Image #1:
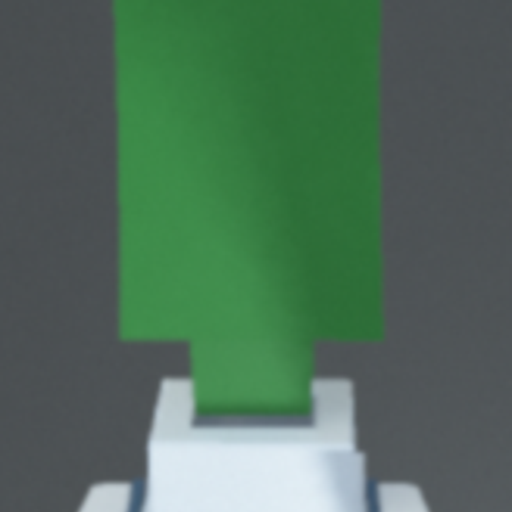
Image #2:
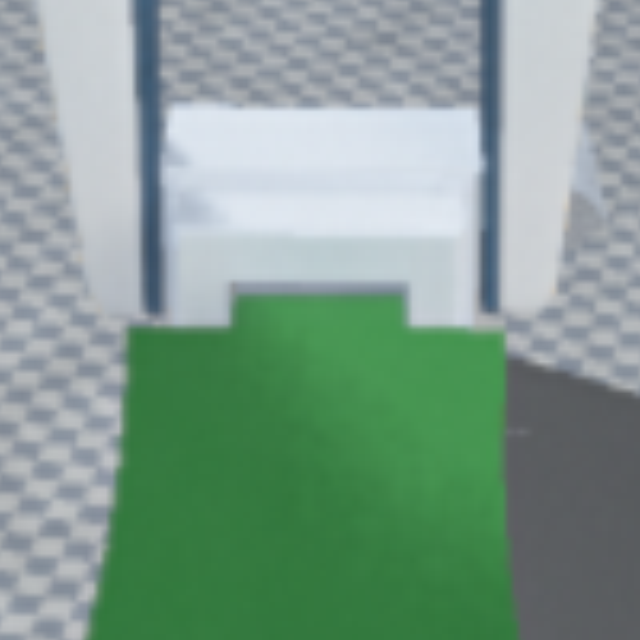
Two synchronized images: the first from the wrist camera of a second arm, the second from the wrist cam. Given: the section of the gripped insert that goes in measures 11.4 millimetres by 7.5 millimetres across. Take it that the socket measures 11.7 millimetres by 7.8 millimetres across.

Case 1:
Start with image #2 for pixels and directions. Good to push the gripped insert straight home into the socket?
Yes. It's lined up and straight, so push it straight in.
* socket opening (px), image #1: (254, 410)
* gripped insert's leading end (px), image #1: (254, 399)
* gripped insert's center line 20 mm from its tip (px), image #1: (251, 200)
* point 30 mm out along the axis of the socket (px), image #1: (250, 101)
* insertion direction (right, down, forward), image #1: [0.00, 0.86, 0.51]
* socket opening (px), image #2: (319, 339)
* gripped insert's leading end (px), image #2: (319, 345)
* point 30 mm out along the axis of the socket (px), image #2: (310, 514)
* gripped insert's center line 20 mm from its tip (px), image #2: (314, 457)
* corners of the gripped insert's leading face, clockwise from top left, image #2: (237, 293), (400, 295), (399, 396), (239, 394)
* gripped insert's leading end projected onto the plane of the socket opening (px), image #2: (319, 339)
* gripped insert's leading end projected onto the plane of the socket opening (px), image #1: (254, 410)
